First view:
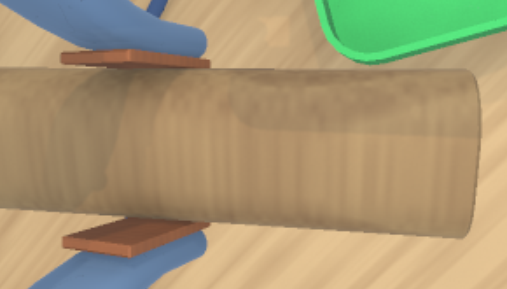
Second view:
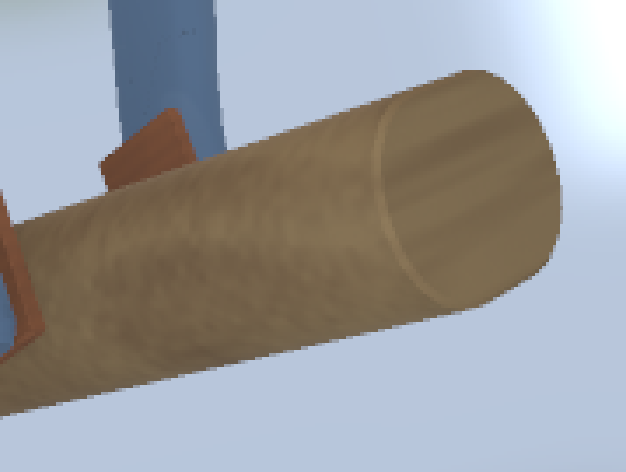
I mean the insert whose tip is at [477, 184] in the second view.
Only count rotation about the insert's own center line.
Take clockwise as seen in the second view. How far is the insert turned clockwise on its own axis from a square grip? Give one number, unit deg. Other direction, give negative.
-15.2
